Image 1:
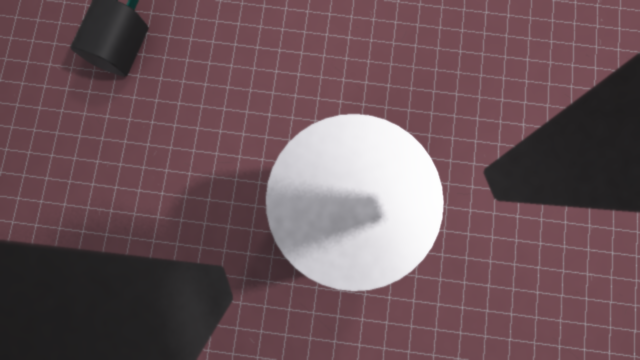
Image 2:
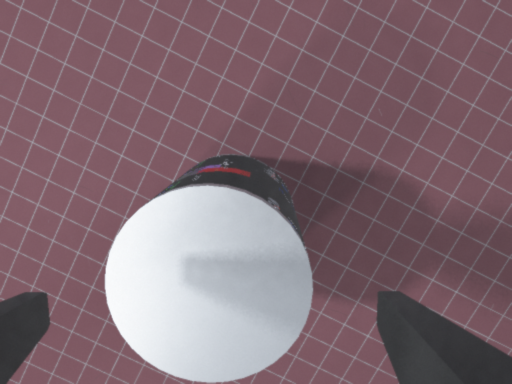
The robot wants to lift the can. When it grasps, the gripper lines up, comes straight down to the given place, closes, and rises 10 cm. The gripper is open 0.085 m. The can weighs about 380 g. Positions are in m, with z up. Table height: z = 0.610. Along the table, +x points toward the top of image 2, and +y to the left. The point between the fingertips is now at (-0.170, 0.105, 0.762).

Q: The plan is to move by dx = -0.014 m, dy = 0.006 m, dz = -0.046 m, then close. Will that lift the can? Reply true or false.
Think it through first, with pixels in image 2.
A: Open fingertips: (94, 289) and (326, 288)
Their height above the table: 0.106 m
Way in: clear.
The fingers overlap it by 0.004 m from their tips.
Width at the pads: 0.073 m
Once gripped, the pads press on it head-on.
Weight: about 380 g
Center of mass: (223, 242), 0.002 m horizontally from the middle of where it's gripped
The pads can hold that.
Answer: true

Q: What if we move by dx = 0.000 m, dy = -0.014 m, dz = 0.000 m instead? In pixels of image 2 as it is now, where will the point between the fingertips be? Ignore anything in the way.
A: (266, 308)

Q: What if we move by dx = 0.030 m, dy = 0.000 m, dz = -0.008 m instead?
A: (212, 189)

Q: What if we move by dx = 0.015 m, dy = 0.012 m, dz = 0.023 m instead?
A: (138, 285)

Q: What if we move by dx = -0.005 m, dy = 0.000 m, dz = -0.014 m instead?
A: (217, 303)

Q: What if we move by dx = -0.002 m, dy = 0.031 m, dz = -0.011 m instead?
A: (105, 297)

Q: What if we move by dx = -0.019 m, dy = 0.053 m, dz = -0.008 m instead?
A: (32, 357)
